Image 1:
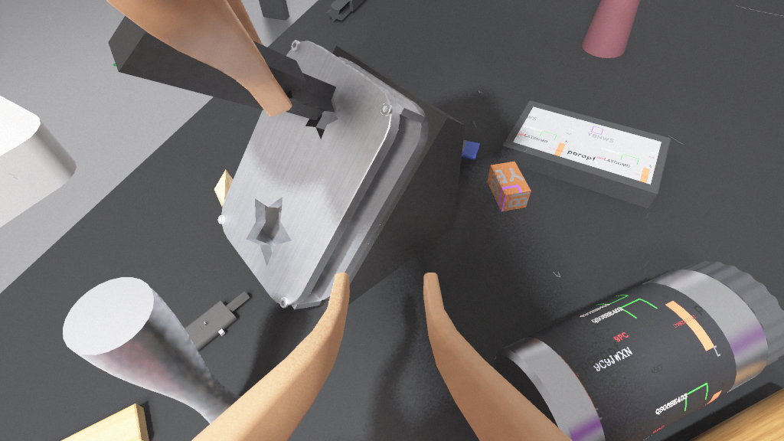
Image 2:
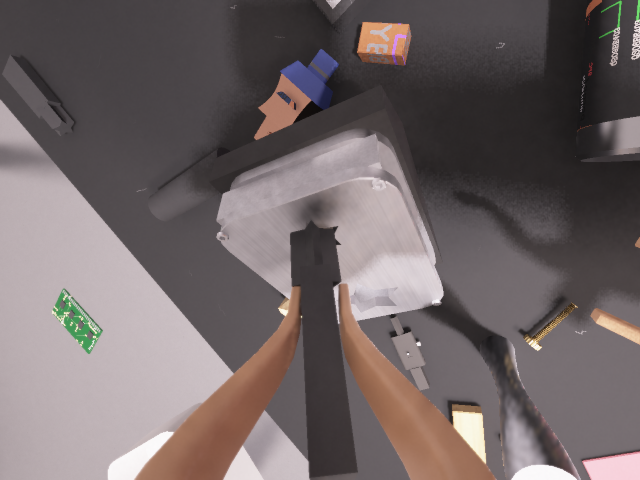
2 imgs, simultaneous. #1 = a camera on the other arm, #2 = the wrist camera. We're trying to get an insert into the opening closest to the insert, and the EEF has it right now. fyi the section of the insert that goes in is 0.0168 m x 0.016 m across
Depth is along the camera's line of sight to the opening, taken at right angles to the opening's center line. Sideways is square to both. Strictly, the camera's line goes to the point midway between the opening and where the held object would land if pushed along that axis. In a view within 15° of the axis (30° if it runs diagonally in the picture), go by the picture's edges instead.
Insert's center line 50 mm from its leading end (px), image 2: (323, 363)
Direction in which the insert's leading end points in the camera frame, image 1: [0.51, -0.01, 0.86]
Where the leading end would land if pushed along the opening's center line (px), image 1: (328, 102)
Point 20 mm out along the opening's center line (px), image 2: (318, 280)
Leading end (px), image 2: (312, 235)
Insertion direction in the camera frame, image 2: [0.00, -0.81, 0.59]
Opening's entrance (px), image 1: (321, 115)
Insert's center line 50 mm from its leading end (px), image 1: (220, 64)
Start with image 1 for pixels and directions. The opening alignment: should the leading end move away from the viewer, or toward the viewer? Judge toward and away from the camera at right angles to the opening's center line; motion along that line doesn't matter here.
Away
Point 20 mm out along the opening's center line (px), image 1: (284, 103)
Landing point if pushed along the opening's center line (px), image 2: (312, 228)
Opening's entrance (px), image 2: (318, 237)
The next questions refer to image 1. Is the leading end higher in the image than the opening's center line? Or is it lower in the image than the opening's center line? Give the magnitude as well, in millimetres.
Higher, 6.0 mm
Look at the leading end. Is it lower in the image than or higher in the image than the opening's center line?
Higher
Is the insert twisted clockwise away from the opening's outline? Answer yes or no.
Yes
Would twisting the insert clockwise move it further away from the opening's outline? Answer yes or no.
Yes
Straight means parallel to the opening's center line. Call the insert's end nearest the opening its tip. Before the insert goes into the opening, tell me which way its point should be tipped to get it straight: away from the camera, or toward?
Toward
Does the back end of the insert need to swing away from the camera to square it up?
Yes
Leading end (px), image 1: (322, 100)
